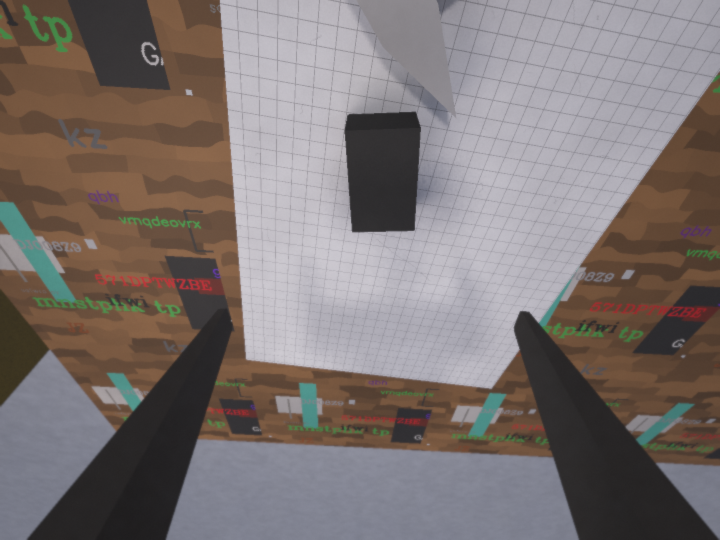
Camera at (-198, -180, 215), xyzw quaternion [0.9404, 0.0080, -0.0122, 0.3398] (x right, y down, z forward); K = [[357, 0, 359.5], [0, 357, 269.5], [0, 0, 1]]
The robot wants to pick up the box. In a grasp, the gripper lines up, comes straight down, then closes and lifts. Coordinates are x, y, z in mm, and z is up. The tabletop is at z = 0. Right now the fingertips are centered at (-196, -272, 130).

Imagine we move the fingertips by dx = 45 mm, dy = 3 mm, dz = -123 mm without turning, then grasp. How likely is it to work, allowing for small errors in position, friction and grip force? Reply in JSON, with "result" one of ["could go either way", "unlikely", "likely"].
{"result": "unlikely"}

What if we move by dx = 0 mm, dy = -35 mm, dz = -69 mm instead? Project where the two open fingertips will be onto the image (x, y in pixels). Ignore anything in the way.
(281, 268) and (459, 269)

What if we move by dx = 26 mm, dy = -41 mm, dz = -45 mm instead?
(324, 307) and (518, 309)

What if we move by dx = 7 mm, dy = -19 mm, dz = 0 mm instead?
(259, 350) and (521, 353)

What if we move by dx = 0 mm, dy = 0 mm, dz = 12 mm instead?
(219, 343) and (528, 346)
